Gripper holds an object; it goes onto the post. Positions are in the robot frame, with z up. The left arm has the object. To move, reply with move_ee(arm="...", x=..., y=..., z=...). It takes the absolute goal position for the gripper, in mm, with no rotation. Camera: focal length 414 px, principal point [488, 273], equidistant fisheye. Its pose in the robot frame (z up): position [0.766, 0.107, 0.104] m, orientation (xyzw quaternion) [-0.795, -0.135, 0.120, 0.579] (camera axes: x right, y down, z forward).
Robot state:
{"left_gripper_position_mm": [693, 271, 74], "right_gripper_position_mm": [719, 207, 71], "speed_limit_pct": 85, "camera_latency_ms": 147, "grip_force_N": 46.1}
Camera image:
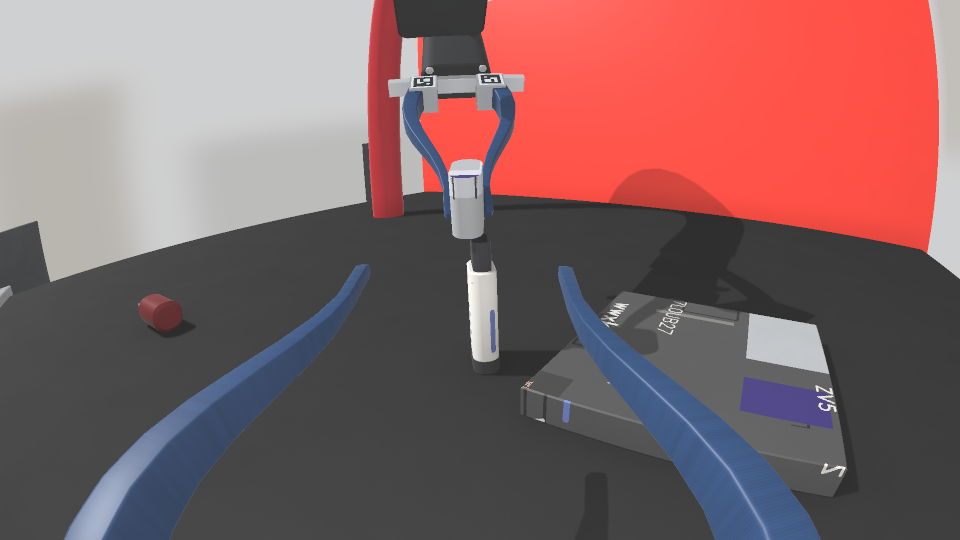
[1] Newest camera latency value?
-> 147 ms
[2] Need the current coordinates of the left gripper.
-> [693, 271, 74]
